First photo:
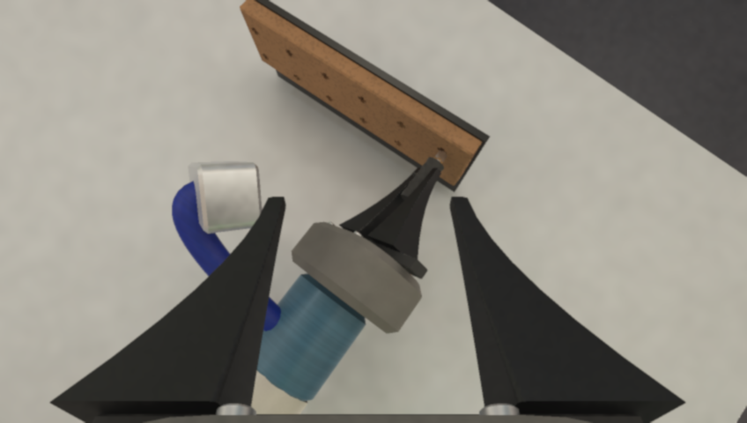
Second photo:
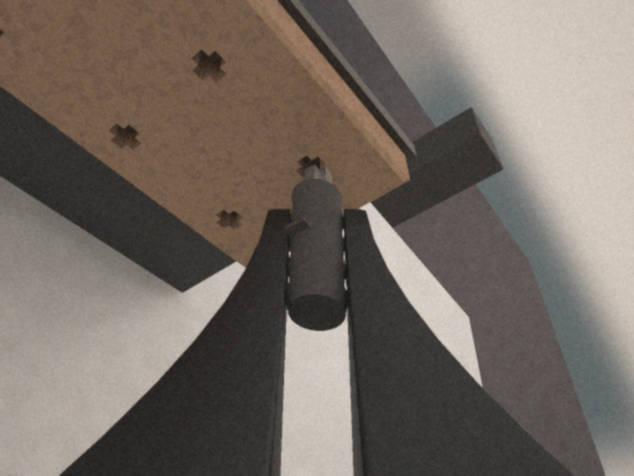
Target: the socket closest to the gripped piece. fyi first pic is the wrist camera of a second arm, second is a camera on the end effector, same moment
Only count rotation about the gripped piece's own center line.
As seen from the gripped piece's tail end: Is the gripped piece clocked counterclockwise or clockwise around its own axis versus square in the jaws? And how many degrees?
counterclockwise, 32 degrees
